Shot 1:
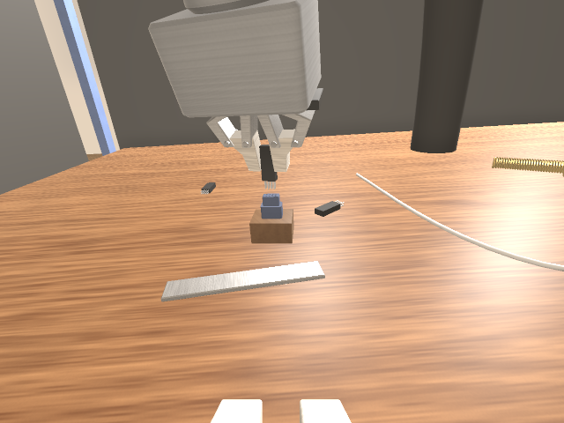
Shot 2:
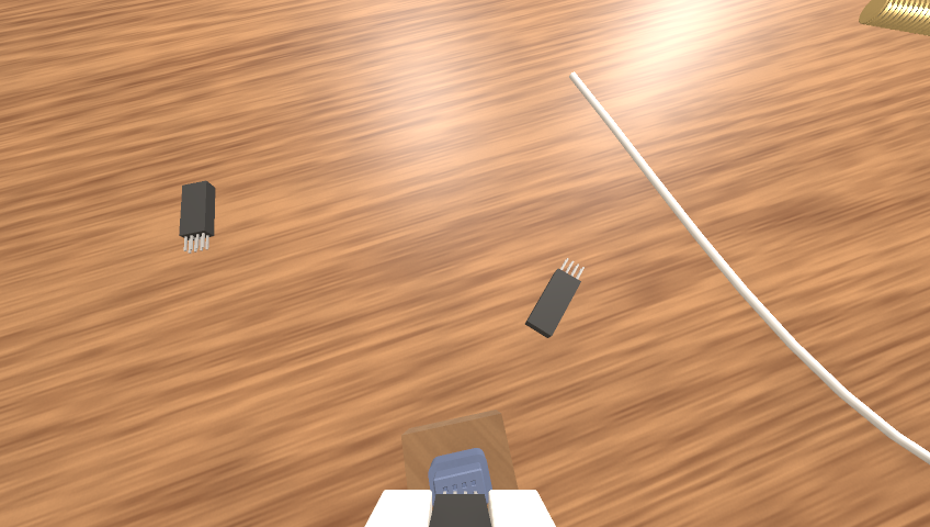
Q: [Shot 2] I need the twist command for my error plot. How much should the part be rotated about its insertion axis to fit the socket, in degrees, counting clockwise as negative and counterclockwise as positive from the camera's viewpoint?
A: 11.2°

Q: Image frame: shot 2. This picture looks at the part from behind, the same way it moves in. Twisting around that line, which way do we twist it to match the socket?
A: Counterclockwise.
